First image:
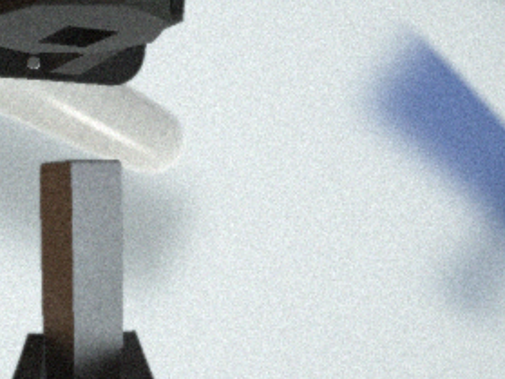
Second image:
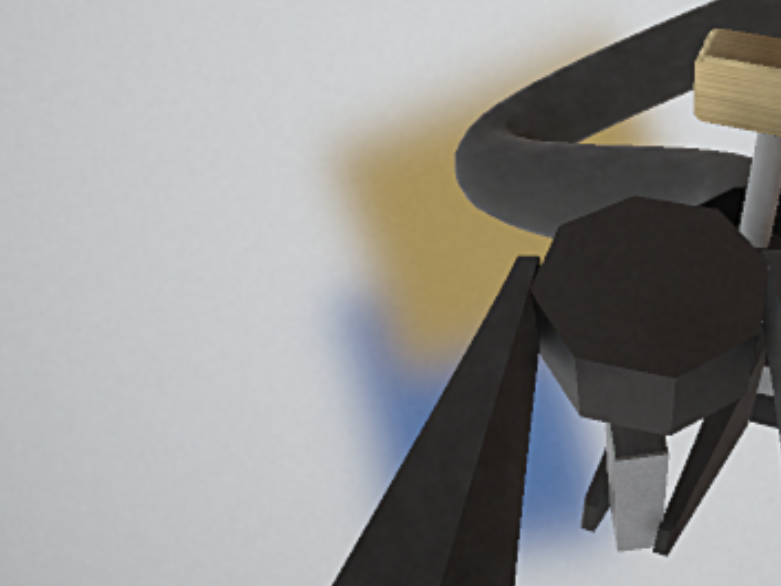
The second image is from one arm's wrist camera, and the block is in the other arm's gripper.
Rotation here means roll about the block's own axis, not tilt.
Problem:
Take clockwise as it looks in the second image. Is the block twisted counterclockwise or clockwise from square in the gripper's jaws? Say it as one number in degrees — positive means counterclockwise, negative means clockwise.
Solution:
28.8

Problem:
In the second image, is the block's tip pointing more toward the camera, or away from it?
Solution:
toward
